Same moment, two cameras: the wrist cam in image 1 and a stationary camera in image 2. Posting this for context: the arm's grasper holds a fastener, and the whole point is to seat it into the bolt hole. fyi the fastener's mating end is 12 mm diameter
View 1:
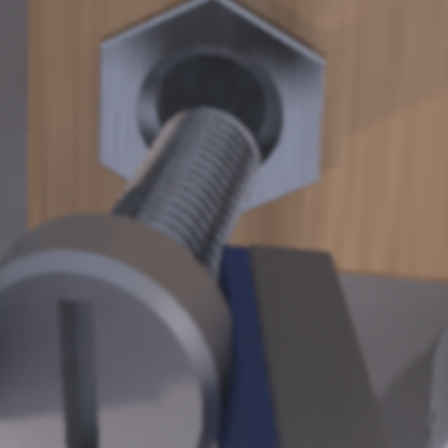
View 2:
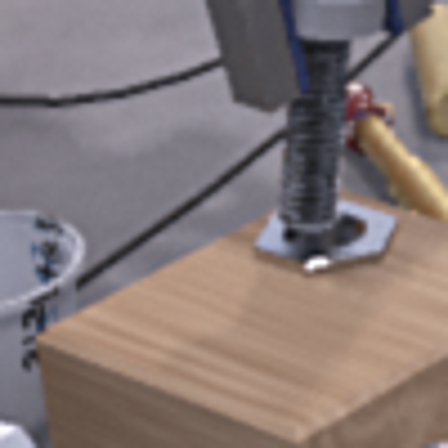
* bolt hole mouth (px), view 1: (209, 114)
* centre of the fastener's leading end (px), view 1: (209, 155)
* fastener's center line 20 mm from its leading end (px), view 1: (164, 236)
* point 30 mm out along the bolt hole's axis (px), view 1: (188, 262)
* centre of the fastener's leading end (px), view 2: (307, 221)
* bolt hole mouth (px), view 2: (325, 231)
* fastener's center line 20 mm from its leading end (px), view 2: (315, 120)
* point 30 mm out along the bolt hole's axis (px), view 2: (312, 83)
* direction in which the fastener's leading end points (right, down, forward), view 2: [-0.07, 0.84, 0.55]
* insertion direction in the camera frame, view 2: [0.09, 0.79, 0.60]
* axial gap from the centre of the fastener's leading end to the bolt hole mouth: 1.1 mm
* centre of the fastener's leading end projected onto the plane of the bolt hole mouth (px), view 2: (307, 226)
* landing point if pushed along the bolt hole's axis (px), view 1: (210, 150)

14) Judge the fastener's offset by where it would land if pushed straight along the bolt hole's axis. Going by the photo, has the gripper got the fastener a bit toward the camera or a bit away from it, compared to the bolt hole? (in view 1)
A bit away from the camera, 4.4 mm.

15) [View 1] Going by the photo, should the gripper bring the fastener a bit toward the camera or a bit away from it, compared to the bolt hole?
A bit toward the camera, 4.4 mm.

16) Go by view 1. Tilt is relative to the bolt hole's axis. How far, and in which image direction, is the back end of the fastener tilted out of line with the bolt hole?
10° to the left

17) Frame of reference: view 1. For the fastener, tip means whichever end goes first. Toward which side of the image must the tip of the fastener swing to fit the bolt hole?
Left

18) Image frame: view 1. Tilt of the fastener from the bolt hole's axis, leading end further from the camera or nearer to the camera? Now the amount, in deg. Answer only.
3° further

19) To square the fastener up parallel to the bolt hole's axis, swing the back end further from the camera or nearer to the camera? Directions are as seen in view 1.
further

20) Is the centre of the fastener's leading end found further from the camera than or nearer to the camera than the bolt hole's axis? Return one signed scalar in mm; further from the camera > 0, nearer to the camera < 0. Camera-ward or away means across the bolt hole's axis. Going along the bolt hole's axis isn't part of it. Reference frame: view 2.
3.0

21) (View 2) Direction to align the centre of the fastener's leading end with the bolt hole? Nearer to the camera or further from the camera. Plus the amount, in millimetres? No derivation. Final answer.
3.0 mm nearer

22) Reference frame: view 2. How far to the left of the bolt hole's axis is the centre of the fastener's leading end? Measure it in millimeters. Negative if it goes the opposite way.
3.3

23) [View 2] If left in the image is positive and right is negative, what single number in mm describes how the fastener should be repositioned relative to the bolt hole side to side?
-3.3 mm
